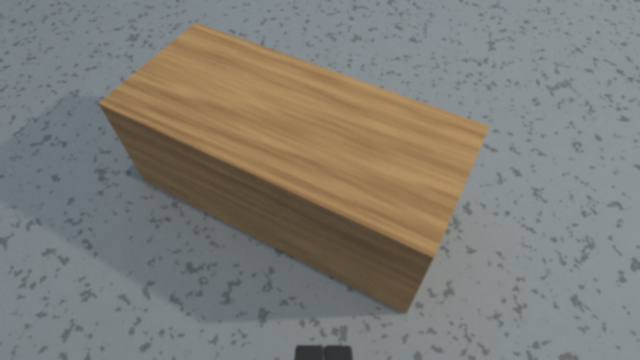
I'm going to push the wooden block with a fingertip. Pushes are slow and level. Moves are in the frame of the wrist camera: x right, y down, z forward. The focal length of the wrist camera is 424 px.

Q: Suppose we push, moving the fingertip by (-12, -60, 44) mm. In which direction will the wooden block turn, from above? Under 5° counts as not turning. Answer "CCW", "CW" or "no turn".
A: CCW

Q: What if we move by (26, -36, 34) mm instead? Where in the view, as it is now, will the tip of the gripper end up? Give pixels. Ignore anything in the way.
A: (384, 236)

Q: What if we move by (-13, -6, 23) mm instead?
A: (288, 316)
